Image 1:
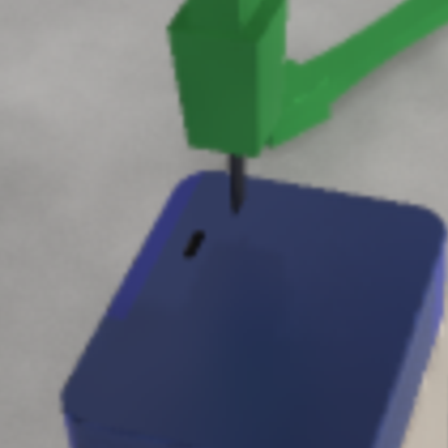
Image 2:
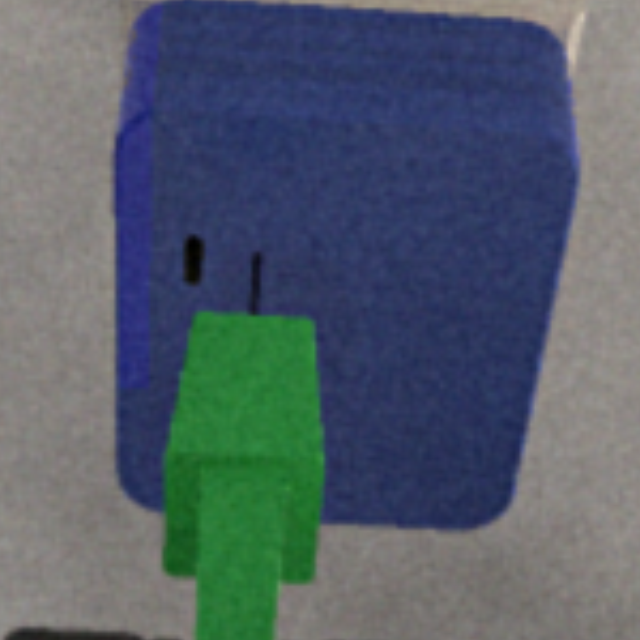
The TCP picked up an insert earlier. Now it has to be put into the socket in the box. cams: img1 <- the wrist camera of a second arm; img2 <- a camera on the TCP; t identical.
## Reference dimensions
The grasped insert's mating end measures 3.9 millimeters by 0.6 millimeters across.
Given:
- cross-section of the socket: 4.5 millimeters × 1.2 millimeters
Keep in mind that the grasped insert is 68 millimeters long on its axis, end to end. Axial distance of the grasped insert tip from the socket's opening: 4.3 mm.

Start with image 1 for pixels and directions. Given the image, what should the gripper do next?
Swing the insert's back end 3° toward the camera, pivoting on its tip. Move the insert 5 mm left and 1 mm toward the camera. Then guide it straight in.
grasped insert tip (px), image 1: (239, 205)
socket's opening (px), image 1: (194, 244)
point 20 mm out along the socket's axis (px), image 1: (180, 103)
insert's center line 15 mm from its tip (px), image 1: (233, 94)
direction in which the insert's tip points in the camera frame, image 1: [0.02, 0.79, 0.61]
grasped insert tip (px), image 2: (256, 272)
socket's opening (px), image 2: (193, 260)
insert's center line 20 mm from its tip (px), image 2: (245, 461)
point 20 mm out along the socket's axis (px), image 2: (178, 454)
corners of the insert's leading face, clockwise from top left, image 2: (253, 250), (261, 250), (259, 293), (251, 293)
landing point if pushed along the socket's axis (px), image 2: (258, 232)
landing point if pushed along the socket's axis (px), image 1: (241, 234)
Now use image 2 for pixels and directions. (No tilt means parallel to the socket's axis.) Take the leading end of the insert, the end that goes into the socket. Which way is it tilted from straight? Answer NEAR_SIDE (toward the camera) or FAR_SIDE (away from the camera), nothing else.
FAR_SIDE
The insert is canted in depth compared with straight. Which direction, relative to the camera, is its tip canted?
Away from the camera
